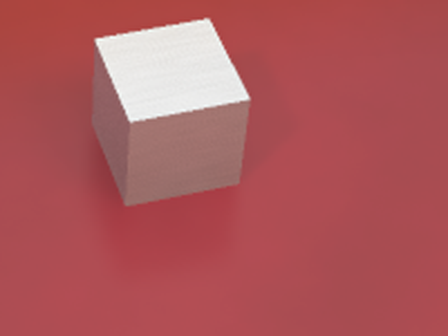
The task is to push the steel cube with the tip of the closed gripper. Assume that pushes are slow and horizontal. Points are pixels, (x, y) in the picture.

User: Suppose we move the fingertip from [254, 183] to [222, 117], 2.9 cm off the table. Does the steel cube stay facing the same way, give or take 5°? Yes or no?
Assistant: No
